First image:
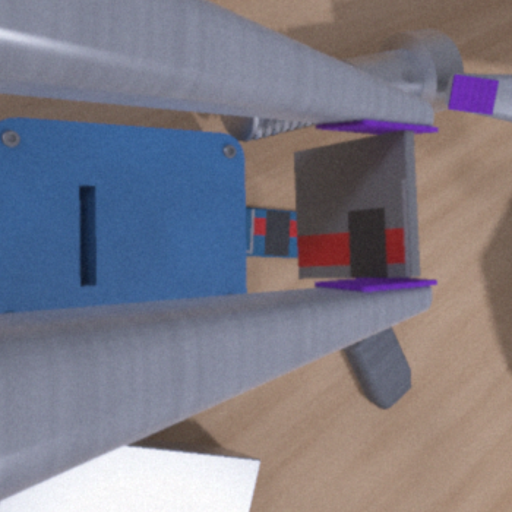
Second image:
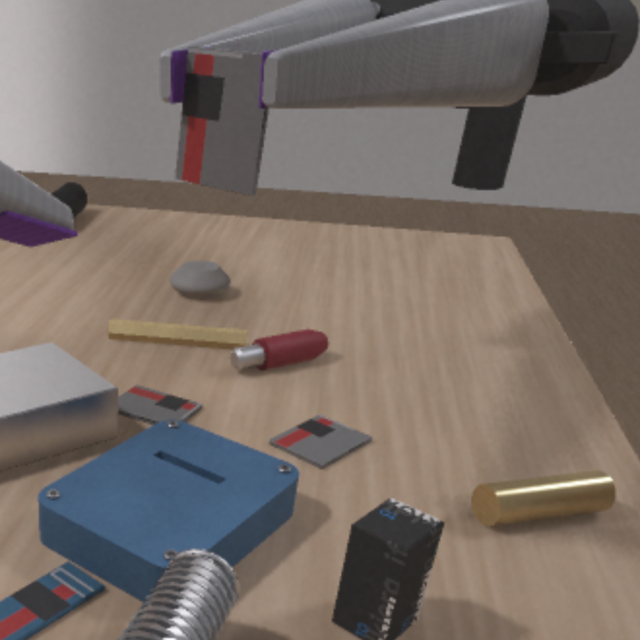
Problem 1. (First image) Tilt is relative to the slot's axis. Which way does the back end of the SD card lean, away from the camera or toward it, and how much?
Toward the camera, 1.5 degrees.
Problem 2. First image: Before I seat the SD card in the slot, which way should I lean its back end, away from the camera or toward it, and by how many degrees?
Away from the camera, by 1.5 degrees.
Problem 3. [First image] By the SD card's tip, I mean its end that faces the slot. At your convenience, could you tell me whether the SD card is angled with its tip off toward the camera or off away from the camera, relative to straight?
Away
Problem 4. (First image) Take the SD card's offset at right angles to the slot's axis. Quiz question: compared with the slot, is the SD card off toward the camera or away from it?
Away from it
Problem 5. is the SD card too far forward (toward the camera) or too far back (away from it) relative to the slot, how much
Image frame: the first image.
too far back, 3.0 mm
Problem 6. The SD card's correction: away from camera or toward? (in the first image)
Toward the camera.
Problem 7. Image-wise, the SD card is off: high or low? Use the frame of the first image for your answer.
High
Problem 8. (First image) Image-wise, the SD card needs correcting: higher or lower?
Lower
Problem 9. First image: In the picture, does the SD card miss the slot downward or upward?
It misses upward in the picture.
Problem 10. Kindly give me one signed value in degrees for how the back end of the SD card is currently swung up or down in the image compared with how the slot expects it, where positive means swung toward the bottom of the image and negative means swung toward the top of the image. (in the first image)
-2.2°
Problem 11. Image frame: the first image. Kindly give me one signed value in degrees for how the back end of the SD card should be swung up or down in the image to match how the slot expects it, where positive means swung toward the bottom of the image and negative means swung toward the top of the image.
+2.2°
